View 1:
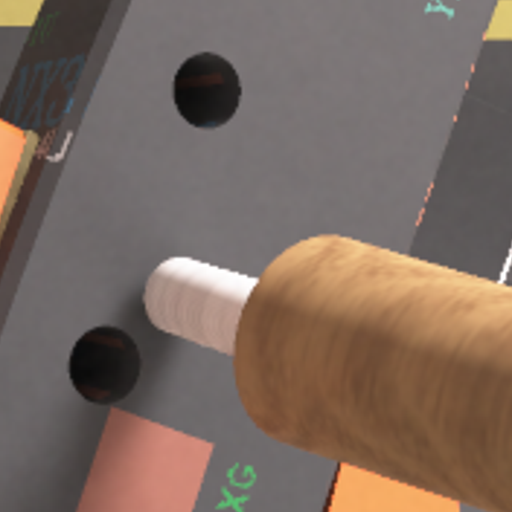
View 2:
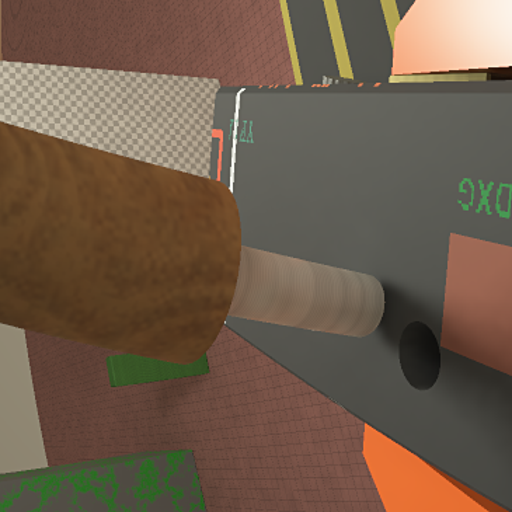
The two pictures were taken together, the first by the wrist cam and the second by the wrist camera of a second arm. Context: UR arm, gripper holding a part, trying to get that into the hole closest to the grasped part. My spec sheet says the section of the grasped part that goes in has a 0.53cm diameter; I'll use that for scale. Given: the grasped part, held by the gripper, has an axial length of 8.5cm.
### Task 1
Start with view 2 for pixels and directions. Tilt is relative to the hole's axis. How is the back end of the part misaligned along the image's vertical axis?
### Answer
Tilted up
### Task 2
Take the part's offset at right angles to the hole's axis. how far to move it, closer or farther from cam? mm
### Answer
closer, 5.2 mm
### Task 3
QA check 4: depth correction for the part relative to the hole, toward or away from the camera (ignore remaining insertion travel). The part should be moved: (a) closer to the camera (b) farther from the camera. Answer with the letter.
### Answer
a
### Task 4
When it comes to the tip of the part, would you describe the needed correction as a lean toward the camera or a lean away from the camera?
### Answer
Toward
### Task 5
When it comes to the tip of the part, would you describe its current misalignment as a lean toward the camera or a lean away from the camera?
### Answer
Away
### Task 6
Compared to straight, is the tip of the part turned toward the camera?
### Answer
No
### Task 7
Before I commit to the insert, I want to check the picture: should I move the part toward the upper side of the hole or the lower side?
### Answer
Move it toward the lower side in the picture.
